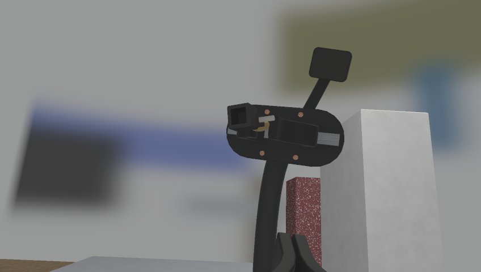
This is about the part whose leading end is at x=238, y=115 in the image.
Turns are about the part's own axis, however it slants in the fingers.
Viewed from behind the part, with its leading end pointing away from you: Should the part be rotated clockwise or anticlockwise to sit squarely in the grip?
anticlockwise

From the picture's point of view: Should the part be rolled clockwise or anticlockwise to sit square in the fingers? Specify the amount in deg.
clockwise, 13°
